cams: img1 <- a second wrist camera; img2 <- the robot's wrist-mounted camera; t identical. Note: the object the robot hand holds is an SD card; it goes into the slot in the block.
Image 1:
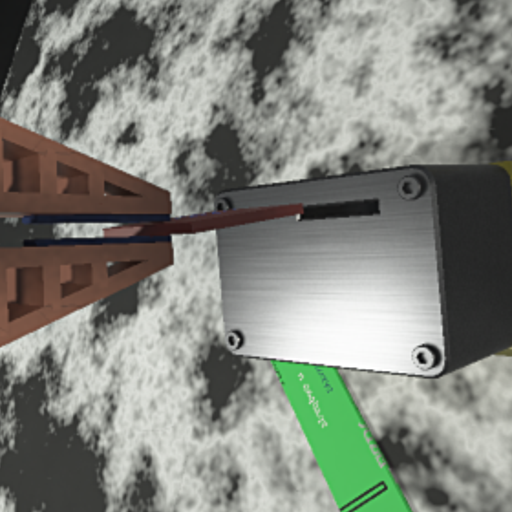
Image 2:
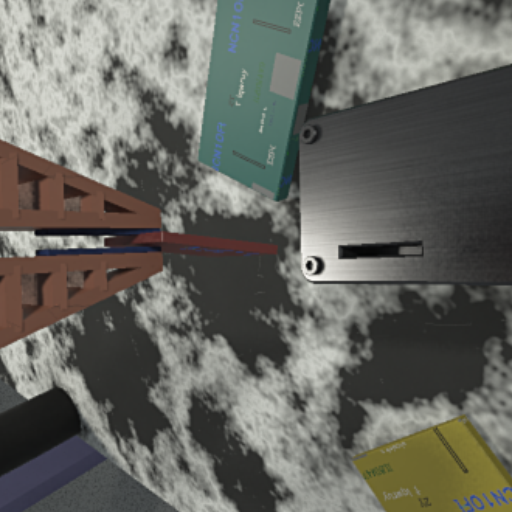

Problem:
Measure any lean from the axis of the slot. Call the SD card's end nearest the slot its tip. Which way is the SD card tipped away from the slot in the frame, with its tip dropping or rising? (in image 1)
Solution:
rising
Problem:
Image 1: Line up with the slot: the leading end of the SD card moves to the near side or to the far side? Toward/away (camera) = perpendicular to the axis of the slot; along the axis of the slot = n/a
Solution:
far side
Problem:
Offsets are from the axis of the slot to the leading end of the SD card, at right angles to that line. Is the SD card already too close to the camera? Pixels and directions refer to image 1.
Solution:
Yes
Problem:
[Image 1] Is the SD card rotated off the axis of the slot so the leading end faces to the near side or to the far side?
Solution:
far side
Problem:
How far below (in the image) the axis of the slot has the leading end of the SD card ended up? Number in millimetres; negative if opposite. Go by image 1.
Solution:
-1
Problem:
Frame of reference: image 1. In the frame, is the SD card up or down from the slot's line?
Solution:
It's up from the line in the frame.
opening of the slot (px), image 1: (335, 210)
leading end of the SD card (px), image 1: (256, 212)
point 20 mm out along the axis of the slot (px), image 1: (287, 214)
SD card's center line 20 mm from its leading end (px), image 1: (190, 223)
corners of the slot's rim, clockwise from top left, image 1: (297, 208), (376, 201), (377, 212), (298, 218)
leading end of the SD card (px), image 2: (242, 251)
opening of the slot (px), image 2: (378, 250)
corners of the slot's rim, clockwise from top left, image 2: (340, 247), (420, 243), (420, 253), (340, 256)
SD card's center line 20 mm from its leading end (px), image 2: (175, 244)
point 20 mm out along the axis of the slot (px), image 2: (332, 248)
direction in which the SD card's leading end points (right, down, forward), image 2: [0.82, 0.09, 0.56]
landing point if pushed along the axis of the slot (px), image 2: (347, 255)
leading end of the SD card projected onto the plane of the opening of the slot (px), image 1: (367, 203)
